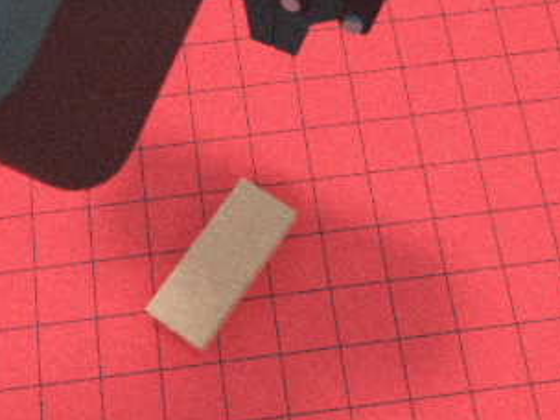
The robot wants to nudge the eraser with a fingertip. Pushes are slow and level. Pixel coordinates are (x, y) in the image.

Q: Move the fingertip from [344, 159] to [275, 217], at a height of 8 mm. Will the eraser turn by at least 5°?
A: No
